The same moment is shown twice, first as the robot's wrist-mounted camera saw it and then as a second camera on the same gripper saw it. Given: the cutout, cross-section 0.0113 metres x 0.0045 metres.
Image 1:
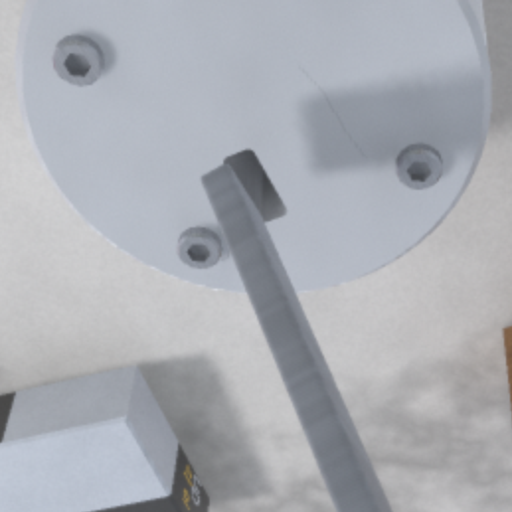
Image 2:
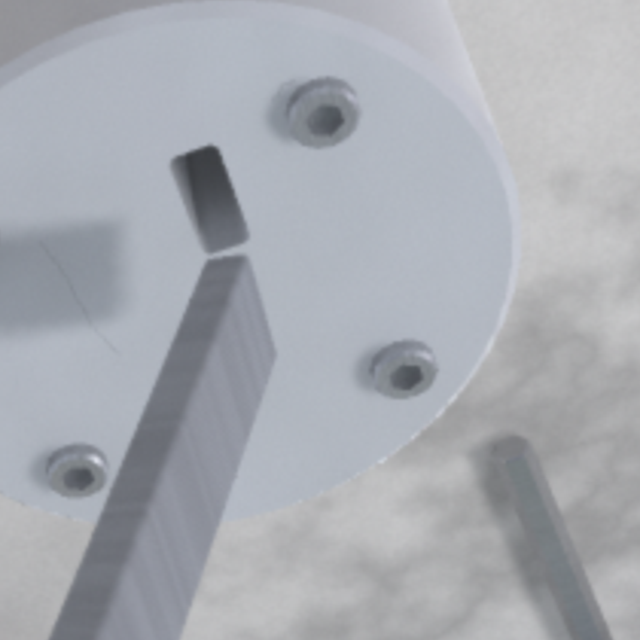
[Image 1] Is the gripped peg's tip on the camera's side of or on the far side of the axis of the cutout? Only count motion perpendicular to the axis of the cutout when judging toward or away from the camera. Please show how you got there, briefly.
Image 1: tip at (231, 198), cutout at (255, 187)
Image 2: tip at (241, 310), cutout at (210, 200)
Let g be the gap along the axis, d the offset away from image 1's camera, and s the offset to the right in image 1
s ≈ -2.9 mm
In image 1 it looks 1.8 mm out along the axis: 0.56 g + 0.83 d + 0.01 s = 1.8
In image 2 it looks 9.8 mm out along the axis: 0.59 g - 0.73 d - 0.35 s = 9.8
Solving: g = 9.6 mm, d = -4.3 mm
So: camera's side
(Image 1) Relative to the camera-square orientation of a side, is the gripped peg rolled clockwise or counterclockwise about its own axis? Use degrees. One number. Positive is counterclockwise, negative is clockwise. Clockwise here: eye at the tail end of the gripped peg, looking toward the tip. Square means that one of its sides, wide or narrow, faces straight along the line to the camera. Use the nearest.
8
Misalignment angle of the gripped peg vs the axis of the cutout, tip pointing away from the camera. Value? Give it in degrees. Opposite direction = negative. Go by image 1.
-2
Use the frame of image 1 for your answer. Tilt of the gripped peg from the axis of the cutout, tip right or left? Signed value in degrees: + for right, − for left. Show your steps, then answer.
Tip at (231, 198)
50 mm back along its center line: (359, 496)
If it were straight, that would be at (194, 488)
The difference has a component of 166.1 px right
At about 9.91 px/mm, that's 166.1 / 9.91 = 16.8 mm
Its tail end leans asin(16.8 / 50) = 20° that way, so its tip points left
So: -20
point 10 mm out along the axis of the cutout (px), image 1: (251, 231)
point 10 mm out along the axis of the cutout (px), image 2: (223, 269)
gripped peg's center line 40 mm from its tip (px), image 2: (133, 596)
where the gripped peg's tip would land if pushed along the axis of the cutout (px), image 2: (227, 244)
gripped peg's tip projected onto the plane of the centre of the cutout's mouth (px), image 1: (237, 156)
